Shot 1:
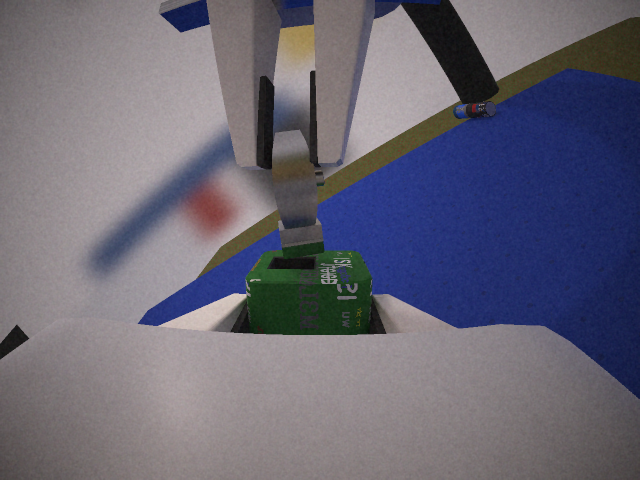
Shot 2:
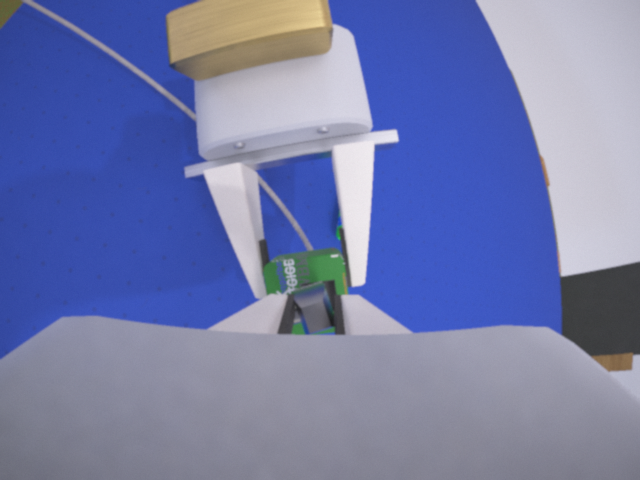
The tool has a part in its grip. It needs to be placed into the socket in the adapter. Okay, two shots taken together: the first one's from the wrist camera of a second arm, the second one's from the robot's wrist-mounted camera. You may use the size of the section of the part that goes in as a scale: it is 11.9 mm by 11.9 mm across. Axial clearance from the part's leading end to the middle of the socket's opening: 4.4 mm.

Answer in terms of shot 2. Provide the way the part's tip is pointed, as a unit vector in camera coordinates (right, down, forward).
[-0.06, 0.03, 1.00]
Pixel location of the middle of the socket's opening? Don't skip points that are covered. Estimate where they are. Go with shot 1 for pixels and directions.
(292, 262)
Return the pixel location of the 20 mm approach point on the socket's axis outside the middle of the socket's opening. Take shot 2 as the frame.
(318, 313)
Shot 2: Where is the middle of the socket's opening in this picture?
(320, 297)
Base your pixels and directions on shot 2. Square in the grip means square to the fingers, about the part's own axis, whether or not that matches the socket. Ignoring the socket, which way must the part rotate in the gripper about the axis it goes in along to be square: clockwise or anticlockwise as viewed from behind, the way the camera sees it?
clockwise
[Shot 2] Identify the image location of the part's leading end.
(312, 298)
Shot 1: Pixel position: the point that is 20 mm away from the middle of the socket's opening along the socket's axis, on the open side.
(291, 197)
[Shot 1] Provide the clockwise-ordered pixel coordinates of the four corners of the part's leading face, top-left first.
(283, 246), (317, 241), (323, 252), (284, 259)
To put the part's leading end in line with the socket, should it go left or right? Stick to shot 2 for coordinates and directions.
Right
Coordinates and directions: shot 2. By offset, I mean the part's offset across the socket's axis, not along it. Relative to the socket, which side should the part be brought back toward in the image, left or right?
Right
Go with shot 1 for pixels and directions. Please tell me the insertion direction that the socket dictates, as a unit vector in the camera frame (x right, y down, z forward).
[0.00, 0.98, 0.20]
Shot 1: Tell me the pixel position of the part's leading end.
(302, 249)
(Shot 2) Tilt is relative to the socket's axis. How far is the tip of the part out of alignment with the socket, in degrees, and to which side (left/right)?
4.2 degrees, left
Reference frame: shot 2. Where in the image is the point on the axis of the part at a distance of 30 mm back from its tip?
(315, 313)
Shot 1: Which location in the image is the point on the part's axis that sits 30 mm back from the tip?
(288, 149)
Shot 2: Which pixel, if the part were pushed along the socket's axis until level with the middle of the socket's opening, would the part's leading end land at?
(312, 295)
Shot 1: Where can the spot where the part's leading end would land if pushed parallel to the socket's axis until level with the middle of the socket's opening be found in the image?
(302, 263)
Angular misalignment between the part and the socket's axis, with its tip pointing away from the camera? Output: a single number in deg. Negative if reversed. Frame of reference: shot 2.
7.9
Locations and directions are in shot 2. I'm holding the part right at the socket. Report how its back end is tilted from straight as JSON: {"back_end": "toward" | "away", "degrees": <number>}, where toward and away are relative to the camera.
{"back_end": "toward", "degrees": 7.9}
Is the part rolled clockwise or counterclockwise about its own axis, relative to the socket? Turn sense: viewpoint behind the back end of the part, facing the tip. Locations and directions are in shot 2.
Counterclockwise
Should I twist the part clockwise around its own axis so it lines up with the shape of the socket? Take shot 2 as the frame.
Yes
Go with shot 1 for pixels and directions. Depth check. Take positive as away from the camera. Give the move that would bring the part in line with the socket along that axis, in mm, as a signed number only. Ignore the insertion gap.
+1.5
